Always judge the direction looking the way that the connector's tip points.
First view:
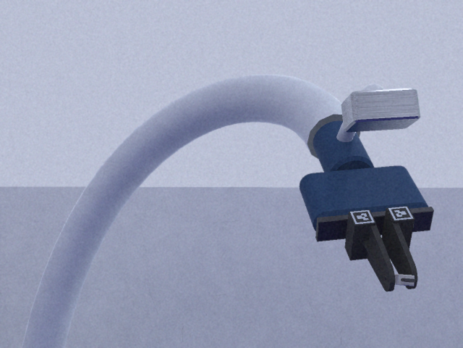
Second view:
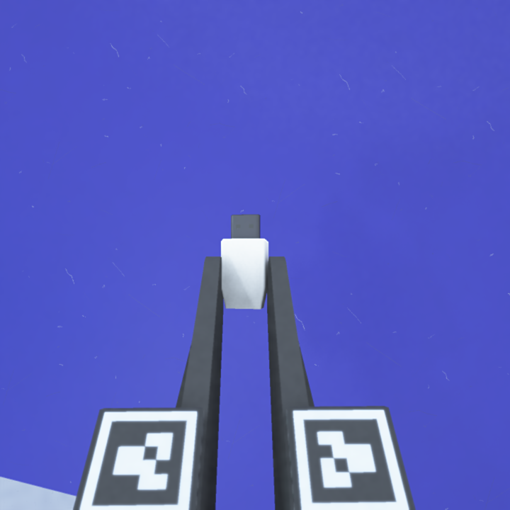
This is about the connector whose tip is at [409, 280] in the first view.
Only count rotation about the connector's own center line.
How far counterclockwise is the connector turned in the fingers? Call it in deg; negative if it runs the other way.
11
